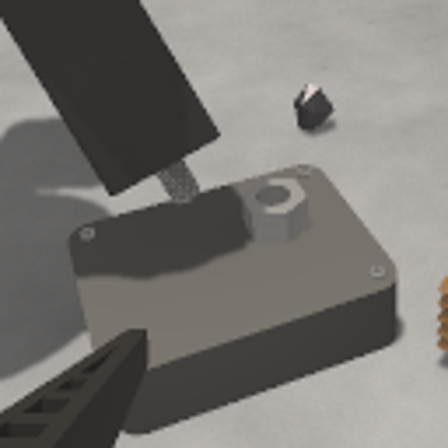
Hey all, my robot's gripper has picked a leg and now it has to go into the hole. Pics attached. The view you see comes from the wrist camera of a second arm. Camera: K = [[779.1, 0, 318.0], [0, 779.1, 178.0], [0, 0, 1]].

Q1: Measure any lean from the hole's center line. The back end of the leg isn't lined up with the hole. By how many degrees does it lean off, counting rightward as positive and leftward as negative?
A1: -17°
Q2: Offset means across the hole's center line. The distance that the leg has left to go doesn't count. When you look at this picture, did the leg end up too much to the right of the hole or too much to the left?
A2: left
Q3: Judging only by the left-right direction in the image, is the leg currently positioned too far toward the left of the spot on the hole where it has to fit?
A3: Yes
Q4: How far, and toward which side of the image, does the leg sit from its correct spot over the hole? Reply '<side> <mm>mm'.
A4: left 21.9mm
